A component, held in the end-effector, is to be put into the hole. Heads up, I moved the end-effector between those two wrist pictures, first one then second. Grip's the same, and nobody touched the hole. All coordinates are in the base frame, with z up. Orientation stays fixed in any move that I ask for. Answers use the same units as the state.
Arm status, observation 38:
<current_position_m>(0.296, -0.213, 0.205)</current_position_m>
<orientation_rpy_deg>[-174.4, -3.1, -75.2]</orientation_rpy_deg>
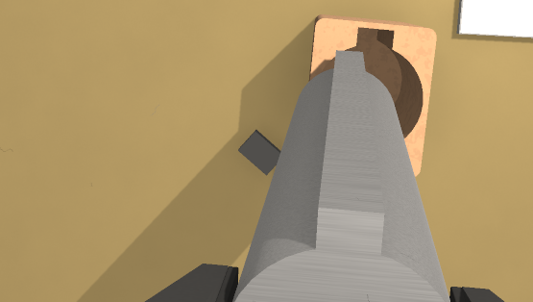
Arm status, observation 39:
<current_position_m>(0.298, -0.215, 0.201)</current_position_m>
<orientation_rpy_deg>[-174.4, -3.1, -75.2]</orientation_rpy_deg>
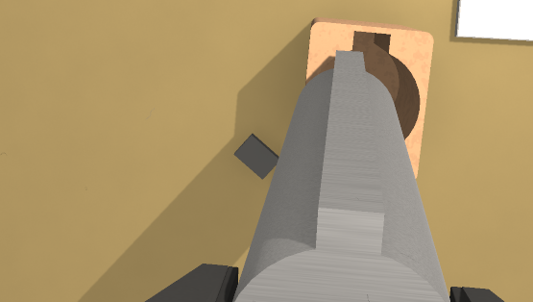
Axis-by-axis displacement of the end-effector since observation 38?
(0.002, -0.002, -0.004)
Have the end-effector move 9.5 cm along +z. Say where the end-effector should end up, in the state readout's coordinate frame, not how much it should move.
(0.298, -0.215, 0.296)
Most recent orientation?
[-174.4, -3.1, -75.2]
